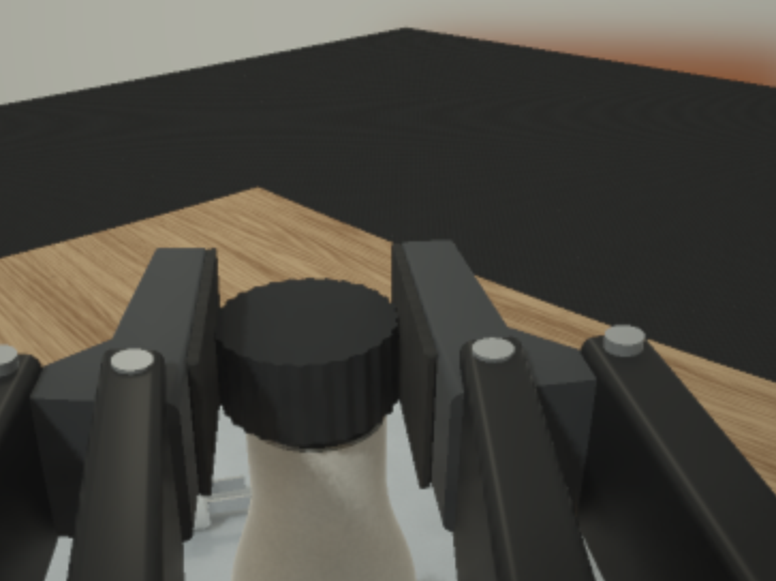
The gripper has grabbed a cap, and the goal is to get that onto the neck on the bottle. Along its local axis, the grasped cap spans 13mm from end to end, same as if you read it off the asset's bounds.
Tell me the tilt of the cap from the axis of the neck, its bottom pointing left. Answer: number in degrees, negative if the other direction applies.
-0.6
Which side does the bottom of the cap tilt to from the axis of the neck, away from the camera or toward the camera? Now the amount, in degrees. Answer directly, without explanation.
toward, 0.3°
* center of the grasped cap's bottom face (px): (309,393)
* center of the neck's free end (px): (315,408)
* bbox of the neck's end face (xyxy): [246, 373, 383, 448]
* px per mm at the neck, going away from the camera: 3.7
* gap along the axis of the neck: 3 mm
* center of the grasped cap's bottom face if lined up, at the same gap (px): (314,389)
